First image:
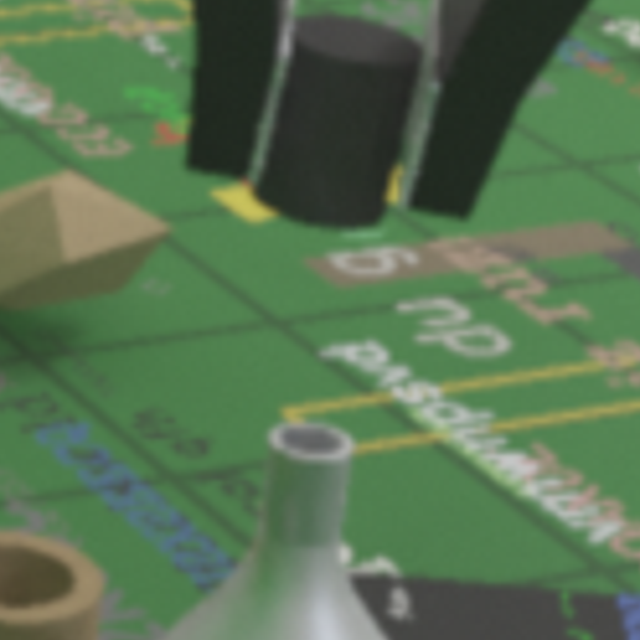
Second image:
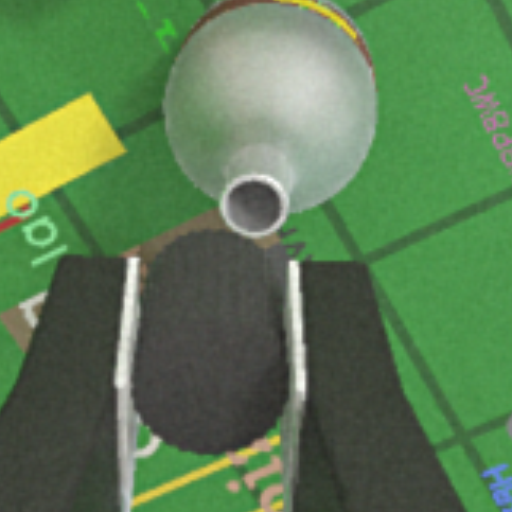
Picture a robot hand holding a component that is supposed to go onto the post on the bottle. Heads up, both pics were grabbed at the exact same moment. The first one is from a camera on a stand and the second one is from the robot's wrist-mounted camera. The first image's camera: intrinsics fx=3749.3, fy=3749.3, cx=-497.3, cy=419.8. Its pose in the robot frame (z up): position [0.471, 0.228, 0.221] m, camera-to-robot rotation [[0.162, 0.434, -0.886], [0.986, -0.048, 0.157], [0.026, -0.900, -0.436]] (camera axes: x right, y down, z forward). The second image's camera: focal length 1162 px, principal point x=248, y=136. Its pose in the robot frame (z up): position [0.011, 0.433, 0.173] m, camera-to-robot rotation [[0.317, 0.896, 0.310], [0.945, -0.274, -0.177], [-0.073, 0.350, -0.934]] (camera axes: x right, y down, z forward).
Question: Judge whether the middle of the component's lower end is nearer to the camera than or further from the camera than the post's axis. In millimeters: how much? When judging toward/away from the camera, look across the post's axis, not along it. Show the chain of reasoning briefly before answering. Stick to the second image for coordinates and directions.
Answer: The second image: leading end at x=212, y=290, post at x=253, y=206
The first image: leading end at x=316, y=202, post at x=311, y=440
Let g be the gap along the axis, d the offset away from the second image's camera, and s the offset to the right in the second image
s ≈ -3.3 mm
In the second image it looks 10.9 mm out along the axis: 0.41 g + 0.91 d + 0.02 s = 10.9
In the first image it looks 28.8 mm out along the axis: 0.9 g - 0.42 d - 0.04 s = 28.8
Solving: g = 31.0 mm, d = -1.9 mm
Answer: Nearer, 1.9 mm
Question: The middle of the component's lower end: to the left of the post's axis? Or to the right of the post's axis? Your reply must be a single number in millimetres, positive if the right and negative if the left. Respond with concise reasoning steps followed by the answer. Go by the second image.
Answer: Leading end at x=212, y=290, post at x=253, y=206
Gap along the axis ≈ 30.9 mm
Pushed straight on, it lands at x=234, y=190
Its miss has a component of 22.3 px to the left
Scale that way ≈ 6.82 px/mm
Offset = 22.3 / 6.82 = 3.3 mm
Answer: -3.3
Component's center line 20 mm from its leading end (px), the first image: x=352, y=50
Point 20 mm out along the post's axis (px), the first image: x=330, y=294
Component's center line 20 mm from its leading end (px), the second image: x=210, y=380
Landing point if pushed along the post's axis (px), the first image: x=287, y=429
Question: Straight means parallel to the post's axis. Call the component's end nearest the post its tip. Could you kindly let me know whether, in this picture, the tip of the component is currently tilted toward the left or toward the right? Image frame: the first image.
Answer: The tip is tilted toward the left.
